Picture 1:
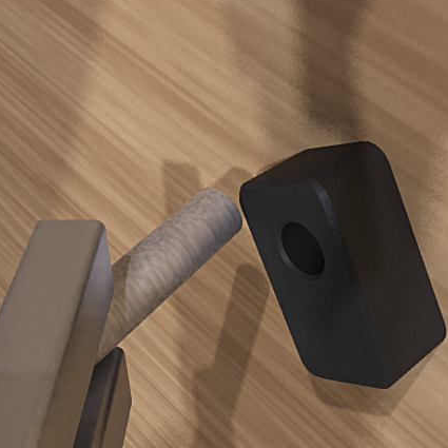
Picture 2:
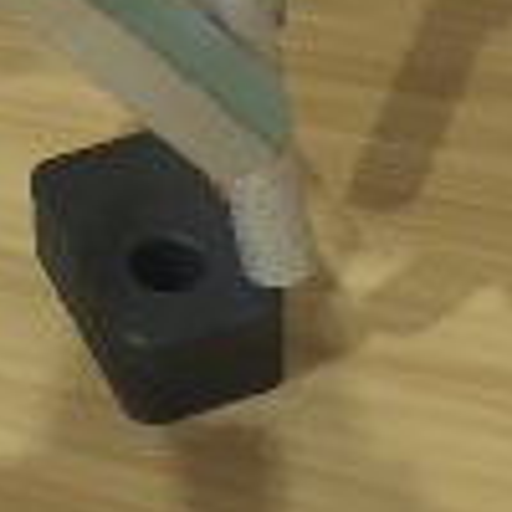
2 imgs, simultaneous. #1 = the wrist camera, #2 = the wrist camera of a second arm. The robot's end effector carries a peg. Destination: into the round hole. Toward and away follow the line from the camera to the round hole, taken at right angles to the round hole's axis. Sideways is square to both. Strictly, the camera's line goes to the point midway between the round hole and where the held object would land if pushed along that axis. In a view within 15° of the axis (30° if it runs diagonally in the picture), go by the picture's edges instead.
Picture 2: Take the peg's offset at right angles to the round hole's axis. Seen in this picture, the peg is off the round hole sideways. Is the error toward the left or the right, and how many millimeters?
Toward the right, 15 mm

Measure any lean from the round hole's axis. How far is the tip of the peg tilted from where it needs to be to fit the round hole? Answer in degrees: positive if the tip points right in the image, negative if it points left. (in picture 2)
+8°

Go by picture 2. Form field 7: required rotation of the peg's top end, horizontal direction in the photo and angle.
Right, 8°

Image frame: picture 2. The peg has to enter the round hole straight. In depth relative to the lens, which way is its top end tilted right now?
Away from the lens

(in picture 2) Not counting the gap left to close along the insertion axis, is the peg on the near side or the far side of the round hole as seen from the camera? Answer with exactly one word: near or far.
near

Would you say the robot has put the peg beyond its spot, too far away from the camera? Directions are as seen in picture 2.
No

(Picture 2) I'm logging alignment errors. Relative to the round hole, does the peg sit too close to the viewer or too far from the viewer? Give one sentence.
It sits too close to the viewer.
